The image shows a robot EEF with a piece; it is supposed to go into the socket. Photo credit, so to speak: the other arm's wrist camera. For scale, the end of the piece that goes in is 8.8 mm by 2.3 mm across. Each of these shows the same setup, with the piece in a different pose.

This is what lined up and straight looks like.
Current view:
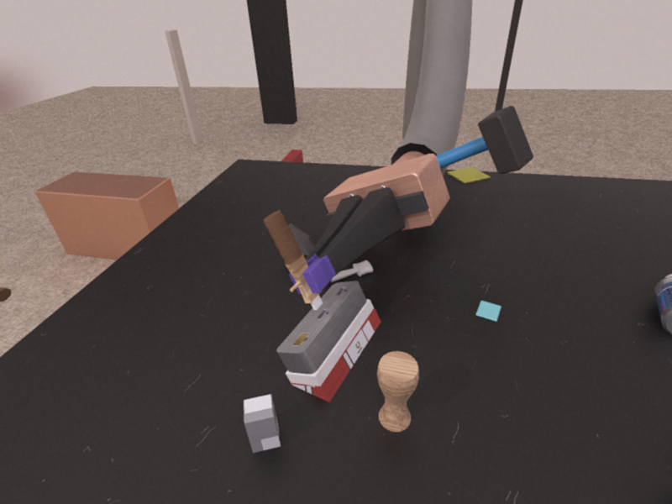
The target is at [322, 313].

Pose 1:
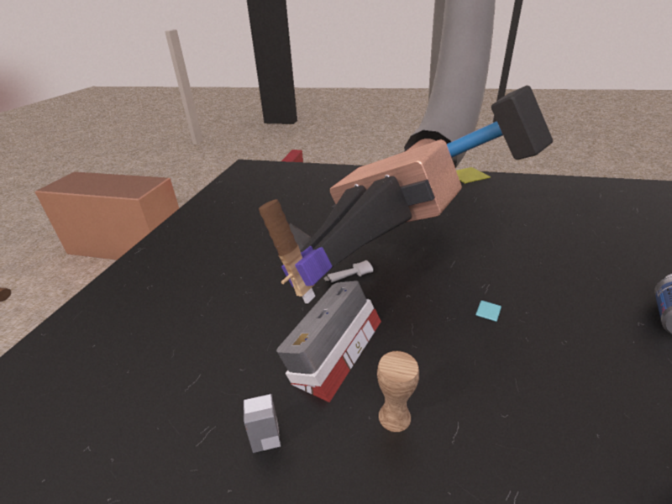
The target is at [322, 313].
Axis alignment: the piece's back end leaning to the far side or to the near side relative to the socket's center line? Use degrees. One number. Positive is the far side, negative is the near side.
-3.8
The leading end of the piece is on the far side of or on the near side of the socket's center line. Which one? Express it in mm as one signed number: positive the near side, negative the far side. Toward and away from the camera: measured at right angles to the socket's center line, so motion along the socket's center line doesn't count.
2.8
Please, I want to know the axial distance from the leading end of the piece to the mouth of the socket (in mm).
15.3

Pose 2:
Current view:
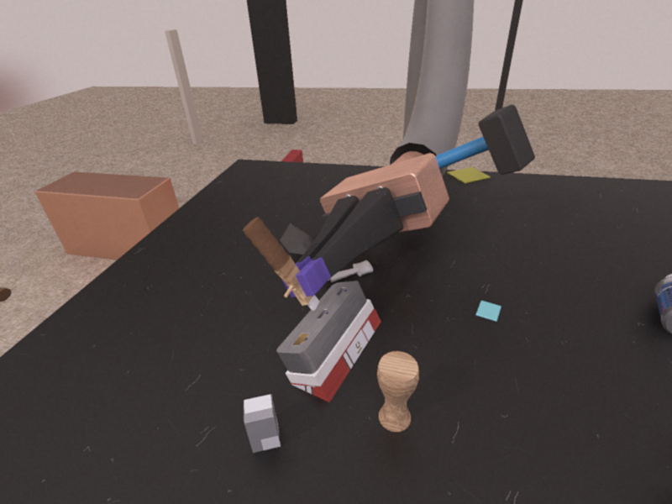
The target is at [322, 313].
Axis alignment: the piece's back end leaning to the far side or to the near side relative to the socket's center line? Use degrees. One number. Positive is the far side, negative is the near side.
-2.5
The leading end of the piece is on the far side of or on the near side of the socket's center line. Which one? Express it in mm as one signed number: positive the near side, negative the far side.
5.8
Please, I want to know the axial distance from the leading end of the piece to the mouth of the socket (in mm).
10.2

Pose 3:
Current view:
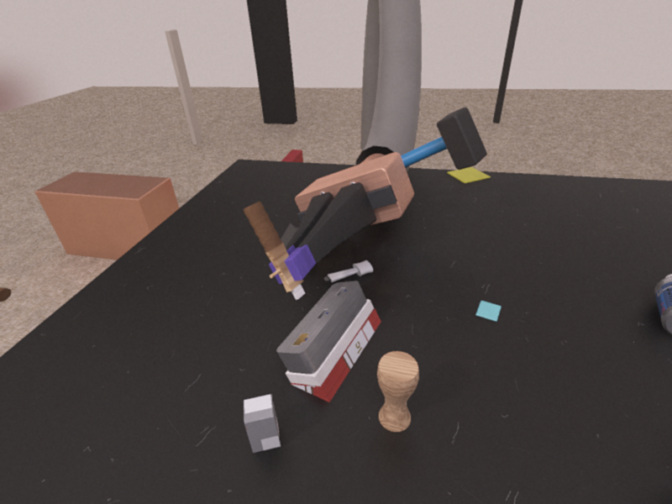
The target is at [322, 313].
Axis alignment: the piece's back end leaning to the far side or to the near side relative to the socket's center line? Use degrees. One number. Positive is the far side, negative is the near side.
8.8
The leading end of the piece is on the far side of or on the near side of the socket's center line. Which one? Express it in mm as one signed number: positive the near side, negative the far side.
-8.8
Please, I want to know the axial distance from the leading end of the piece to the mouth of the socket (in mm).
16.1

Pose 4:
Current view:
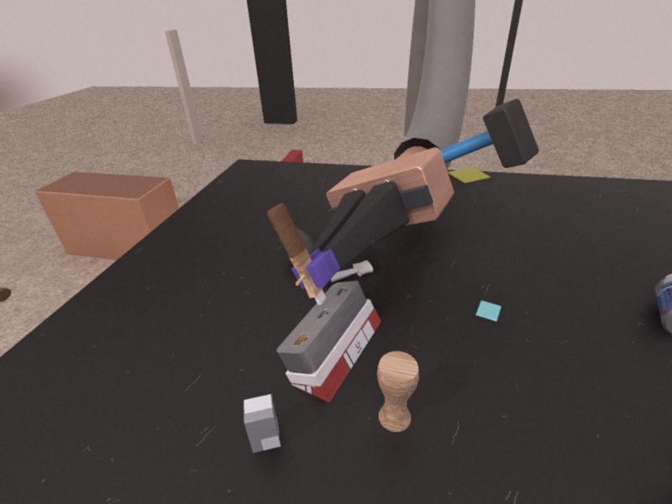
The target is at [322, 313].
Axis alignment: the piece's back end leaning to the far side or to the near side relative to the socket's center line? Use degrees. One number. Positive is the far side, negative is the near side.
0.0
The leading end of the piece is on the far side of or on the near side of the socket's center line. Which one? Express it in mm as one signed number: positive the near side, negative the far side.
3.6
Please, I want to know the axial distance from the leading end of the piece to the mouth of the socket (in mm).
10.3
